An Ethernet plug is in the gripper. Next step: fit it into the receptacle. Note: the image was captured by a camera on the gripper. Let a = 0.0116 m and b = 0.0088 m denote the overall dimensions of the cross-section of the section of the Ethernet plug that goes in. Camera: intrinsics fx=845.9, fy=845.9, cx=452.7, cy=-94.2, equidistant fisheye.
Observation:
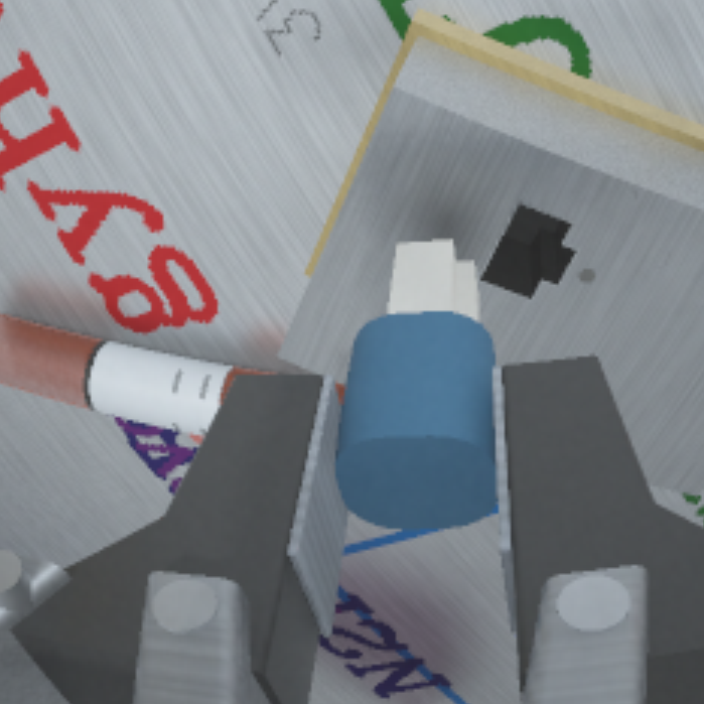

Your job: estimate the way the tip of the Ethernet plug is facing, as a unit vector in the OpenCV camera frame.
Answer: [0.01, -0.18, 0.98]
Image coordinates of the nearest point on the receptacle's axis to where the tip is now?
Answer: (525, 277)
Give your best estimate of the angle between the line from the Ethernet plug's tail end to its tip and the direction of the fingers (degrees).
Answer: 1°
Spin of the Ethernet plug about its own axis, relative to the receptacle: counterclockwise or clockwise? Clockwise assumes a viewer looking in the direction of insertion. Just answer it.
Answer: Counterclockwise
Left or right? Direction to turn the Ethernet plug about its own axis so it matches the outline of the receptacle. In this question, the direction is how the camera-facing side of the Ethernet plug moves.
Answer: Right
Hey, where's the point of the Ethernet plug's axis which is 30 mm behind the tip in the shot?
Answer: (418, 460)
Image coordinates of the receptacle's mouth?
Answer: (525, 252)
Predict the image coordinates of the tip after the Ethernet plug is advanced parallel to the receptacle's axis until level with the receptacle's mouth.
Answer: (435, 254)
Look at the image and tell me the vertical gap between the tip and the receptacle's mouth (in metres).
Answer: 0.0064 m
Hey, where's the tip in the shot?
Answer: (430, 279)
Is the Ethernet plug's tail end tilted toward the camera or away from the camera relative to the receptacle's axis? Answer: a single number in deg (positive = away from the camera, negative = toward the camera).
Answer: 5
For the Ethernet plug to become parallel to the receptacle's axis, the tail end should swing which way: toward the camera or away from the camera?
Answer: Toward
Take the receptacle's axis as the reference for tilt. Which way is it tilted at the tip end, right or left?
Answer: left
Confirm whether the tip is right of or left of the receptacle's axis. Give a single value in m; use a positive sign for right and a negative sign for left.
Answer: -0.0112
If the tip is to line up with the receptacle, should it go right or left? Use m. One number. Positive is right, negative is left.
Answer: 0.0112
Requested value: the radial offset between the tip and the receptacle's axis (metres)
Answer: 0.0113 m
